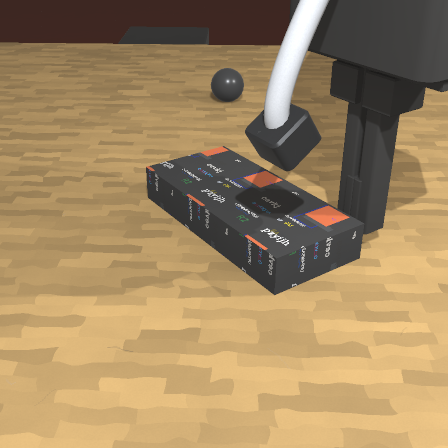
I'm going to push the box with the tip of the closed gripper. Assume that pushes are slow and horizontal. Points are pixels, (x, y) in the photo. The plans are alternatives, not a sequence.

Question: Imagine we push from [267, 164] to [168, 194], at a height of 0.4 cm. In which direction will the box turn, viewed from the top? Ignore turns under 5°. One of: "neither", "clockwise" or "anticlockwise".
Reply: anticlockwise

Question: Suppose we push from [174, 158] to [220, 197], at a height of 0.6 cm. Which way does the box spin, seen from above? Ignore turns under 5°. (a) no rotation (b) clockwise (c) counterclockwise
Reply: a

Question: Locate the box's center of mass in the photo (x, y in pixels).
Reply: [245, 209]

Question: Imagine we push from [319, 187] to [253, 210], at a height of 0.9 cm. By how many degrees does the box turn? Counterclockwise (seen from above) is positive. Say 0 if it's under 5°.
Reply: 0

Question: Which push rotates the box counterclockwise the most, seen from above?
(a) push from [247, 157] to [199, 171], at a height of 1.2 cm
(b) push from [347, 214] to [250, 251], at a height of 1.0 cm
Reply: (a)

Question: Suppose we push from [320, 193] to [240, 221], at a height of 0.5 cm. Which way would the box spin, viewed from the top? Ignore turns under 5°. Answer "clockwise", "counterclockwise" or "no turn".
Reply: no turn

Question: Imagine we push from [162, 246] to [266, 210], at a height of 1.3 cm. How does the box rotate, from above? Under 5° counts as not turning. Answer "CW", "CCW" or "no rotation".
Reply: CCW

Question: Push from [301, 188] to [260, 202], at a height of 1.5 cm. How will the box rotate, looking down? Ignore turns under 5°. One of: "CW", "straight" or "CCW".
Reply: straight
